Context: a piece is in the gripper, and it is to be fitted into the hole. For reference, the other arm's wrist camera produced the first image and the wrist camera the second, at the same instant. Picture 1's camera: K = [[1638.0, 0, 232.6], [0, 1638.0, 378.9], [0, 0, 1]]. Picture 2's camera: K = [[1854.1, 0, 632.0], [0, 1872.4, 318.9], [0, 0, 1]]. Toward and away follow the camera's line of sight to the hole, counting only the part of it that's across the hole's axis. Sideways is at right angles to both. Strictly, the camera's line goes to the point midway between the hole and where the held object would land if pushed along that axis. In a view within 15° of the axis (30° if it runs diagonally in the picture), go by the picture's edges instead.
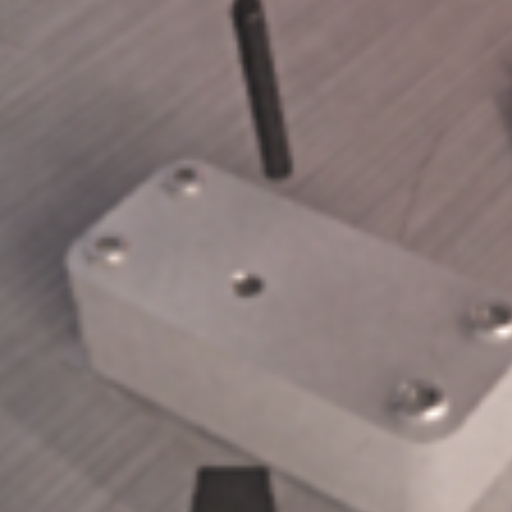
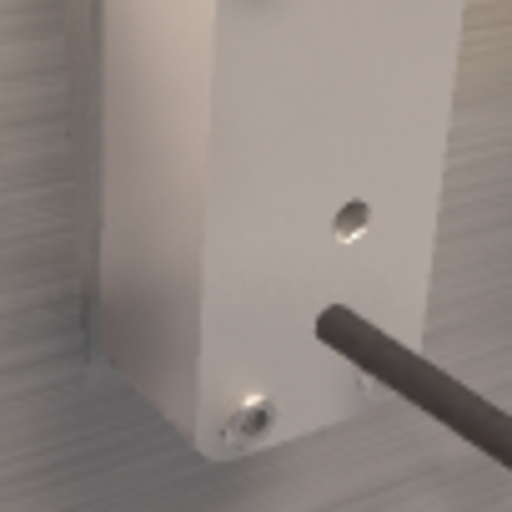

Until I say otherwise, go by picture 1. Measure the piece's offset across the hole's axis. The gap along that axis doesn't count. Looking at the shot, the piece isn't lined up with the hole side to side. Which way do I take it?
Left

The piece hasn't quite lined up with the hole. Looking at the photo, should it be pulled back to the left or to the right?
It should be pulled back to the left.

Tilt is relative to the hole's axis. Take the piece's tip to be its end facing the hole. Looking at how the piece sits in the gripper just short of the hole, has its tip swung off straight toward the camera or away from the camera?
Its tip has swung 6.0° away from the camera.

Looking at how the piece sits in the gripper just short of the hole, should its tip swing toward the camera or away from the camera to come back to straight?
Its tip should swing 6.0° toward the camera.

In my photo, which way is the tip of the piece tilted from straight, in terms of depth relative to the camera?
Away from the camera

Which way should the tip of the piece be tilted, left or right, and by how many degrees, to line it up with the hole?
Left, 4.7 degrees

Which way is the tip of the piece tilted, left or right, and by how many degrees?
Right, 4.7 degrees

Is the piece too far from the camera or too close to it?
Too far from the camera, by 8.9 mm.
